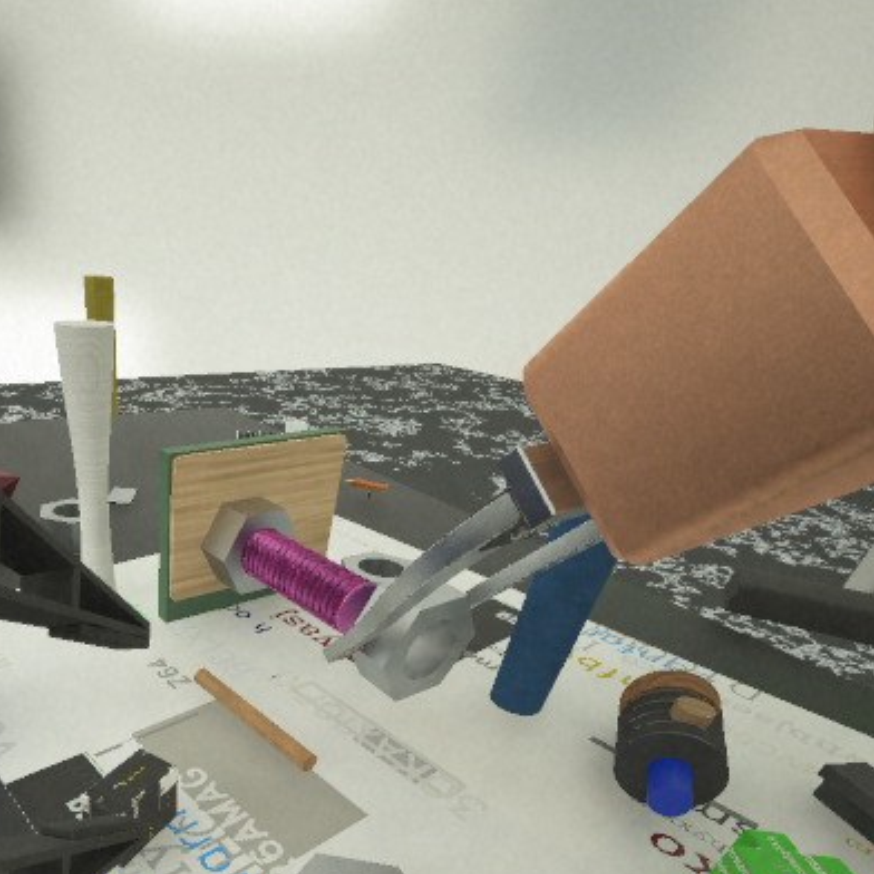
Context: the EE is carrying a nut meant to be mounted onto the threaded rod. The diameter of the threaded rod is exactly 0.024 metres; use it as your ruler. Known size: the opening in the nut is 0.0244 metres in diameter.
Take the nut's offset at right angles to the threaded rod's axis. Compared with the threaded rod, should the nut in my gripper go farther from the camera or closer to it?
It should go farther from the camera.
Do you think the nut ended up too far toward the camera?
Yes
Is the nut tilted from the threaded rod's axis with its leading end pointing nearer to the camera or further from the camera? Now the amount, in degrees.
2° further
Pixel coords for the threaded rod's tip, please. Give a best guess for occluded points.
[360, 610]
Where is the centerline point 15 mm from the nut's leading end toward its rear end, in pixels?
[419, 643]
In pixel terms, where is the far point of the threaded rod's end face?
[373, 618]
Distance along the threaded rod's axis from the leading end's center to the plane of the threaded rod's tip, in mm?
18 mm
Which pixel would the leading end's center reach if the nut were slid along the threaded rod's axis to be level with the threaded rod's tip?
[357, 604]
